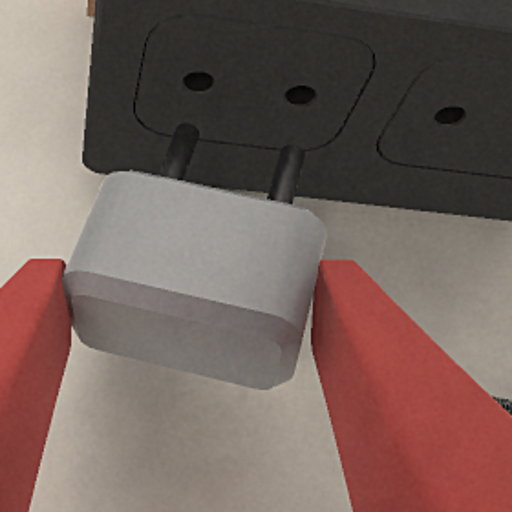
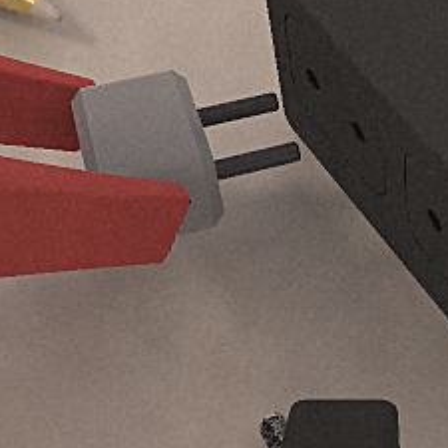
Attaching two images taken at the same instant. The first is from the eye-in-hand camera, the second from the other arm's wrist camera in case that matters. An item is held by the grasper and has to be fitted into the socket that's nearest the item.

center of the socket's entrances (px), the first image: x=249, y=90
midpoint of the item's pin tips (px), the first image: x=240, y=140
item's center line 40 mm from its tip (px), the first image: x=179, y=328
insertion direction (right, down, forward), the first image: [0.01, -0.89, 0.45]
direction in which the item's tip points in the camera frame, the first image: [0.26, -0.82, 0.51]
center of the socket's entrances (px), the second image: x=334, y=106
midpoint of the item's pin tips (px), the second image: x=287, y=125
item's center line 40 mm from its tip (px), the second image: x=101, y=168
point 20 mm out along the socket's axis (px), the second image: x=255, y=145
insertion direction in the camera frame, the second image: [0.80, -0.45, 0.39]
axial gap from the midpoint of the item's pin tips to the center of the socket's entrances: 11 mm
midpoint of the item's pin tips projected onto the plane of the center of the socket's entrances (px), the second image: x=331, y=103
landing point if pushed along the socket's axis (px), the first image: x=239, y=91
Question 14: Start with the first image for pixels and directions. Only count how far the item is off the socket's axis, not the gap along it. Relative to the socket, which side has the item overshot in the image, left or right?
Left
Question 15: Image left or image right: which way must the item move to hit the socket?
Image right
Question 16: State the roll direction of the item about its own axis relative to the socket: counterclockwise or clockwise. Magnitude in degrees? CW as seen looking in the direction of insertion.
counterclockwise, 10.5°
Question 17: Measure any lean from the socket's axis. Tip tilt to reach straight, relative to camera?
6.1° toward the camera.
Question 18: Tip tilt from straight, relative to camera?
6.1° away from the camera.
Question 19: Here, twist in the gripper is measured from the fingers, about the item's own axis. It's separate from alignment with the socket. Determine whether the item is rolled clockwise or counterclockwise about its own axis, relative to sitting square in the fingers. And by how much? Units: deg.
clockwise, 0.6°
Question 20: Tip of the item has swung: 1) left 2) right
2
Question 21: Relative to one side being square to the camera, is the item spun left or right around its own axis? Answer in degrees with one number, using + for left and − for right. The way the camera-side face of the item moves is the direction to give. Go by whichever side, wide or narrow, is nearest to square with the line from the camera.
8.9
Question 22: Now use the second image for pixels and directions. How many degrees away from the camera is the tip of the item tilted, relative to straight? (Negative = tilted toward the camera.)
-7.8°
